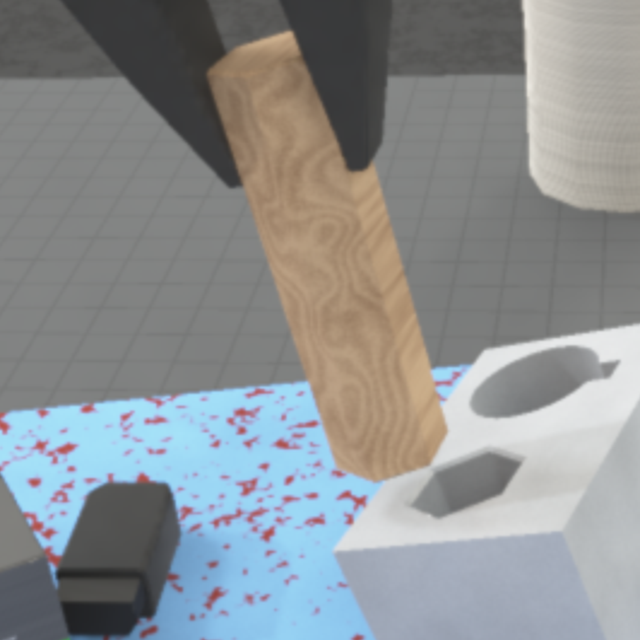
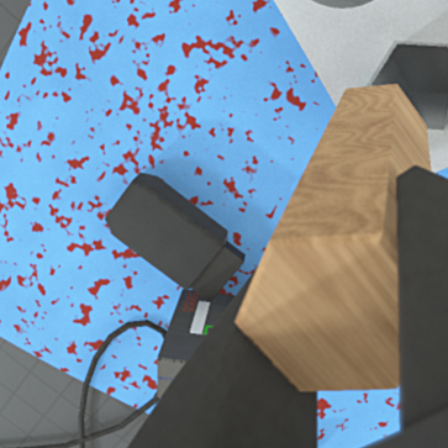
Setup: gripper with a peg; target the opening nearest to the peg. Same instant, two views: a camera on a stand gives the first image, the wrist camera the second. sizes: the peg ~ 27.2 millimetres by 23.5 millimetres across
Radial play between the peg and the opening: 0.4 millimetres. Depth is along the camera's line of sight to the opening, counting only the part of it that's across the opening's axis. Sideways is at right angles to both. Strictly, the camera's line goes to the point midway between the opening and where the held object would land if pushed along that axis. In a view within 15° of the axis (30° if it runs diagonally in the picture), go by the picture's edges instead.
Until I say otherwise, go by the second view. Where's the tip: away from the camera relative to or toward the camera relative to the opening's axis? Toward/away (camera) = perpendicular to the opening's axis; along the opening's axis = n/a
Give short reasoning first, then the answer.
The second view: tip at [376, 128], opening at [420, 88]
The first view: tip at [393, 453], opening at [464, 481]
Let g be the gap along the axis, d the offset away from the second view's camera, and s the offset to the right in the second view
s ≈ -6.6 mm
In the second view it looks 14.2 mm out along the axis: 0.28 g + 0.96 d + 0.07 s = 14.2
In the first view it looks 12.3 mm out along the axis: 0.9 g - 0.03 d - 0.43 s = 12.3
Solving: g = 10.9 mm, d = 12.1 mm
So: Away
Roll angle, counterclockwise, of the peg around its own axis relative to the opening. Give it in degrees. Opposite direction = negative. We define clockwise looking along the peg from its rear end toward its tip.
+7
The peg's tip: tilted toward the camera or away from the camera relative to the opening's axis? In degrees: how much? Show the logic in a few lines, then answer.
If it were straight, the peg would be seen about 22° from end-on
It's seen about 15° from end-on
Its rear end leans 22 - 15 = 7° toward the camera, so its tip points away from the camera
So: Away, 7°
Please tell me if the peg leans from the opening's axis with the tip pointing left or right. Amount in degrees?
Left, 4°
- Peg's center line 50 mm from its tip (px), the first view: [333, 254]
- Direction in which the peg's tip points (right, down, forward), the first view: [0.23, 0.82, 0.52]
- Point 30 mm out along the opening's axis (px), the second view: [407, 122]
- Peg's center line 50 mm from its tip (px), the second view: [362, 195]
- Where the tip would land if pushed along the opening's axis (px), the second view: [382, 115]
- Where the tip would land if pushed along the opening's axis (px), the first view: [411, 492]
